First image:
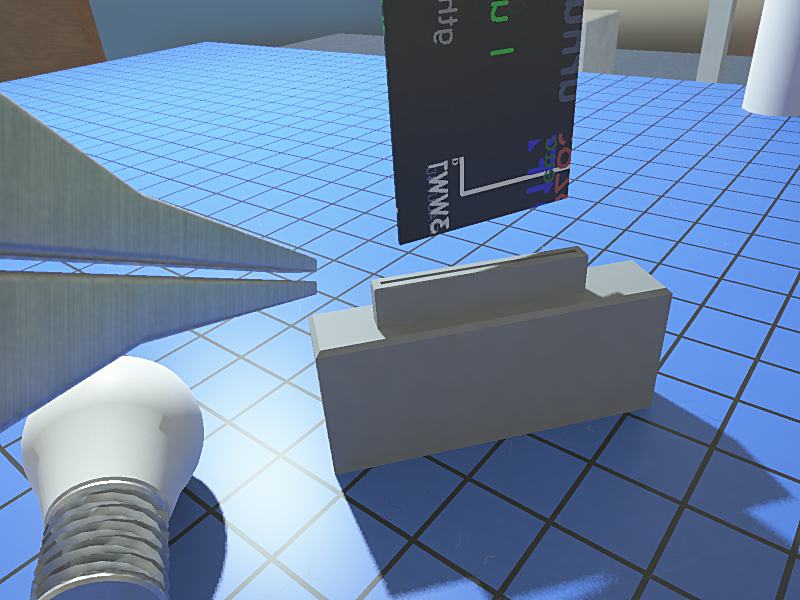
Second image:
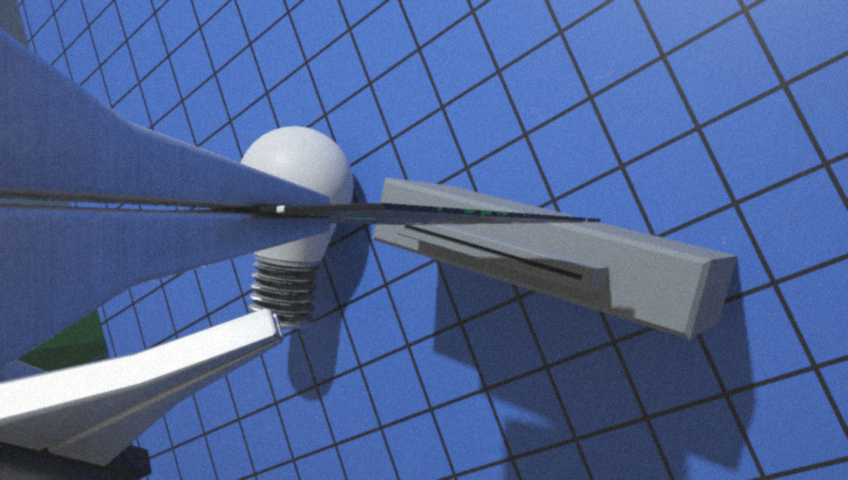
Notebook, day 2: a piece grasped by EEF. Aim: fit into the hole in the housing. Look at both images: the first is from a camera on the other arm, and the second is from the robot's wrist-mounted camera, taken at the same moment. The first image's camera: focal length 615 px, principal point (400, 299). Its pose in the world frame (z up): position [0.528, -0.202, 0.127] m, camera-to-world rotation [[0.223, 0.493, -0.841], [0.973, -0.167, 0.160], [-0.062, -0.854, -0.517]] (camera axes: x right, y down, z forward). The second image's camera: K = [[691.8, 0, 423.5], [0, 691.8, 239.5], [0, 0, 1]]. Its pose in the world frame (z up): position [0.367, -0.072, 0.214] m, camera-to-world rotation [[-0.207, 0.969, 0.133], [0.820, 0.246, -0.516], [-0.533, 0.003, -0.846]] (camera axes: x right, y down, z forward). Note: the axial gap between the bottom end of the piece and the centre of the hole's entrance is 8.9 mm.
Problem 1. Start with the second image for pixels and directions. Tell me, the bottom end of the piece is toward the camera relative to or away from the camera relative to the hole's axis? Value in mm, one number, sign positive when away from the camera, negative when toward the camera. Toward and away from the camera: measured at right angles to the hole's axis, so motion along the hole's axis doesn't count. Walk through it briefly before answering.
The second image: tip at (494, 222), hole at (486, 249)
The first image: tip at (487, 220), hole at (480, 266)
Let g be the gap along the axis, d the offset away from the second image's camera, and s the offset downward in the second image
s ≈ -7.2 mm
In the second image it looks -2.3 mm out along the axis: 0.45 g + 0.89 d + 0.04 s = -2.3
In the first image it looks 12.5 mm out along the axis: 0.88 g - 0.26 d - 0.4 s = 12.5
Solving: g = 8.9 mm, d = -6.8 mm
Final answer: -6.8

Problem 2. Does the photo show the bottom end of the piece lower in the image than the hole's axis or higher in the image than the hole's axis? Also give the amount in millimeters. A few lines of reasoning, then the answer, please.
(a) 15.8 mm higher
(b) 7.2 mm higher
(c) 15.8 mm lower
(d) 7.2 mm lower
Tip at (494, 222), hole at (486, 249)
Gap along the axis ≈ 8.9 mm
Pushed straight in, it lands at (510, 222)
Its miss has a component of 27.2 px up in the image
Scale that way ≈ 3.78 px/mm
Offset = 27.2 / 3.78 = 7.2 mm
Final answer: b

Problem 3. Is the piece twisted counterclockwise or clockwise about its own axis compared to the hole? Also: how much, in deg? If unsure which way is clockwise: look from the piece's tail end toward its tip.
14° counterclockwise

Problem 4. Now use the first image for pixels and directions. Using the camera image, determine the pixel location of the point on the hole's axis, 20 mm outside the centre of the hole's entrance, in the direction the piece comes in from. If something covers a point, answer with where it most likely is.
(481, 195)

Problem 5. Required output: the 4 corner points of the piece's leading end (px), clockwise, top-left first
(403, 243), (561, 198), (563, 199), (404, 244)

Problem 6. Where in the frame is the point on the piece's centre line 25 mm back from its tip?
(488, 128)

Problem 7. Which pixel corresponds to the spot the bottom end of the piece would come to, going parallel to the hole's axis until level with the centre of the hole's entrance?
(487, 249)

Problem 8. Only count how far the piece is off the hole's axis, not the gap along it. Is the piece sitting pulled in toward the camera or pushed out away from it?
Pushed out away from the camera, 9.8 mm.

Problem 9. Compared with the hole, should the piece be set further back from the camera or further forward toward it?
Further forward
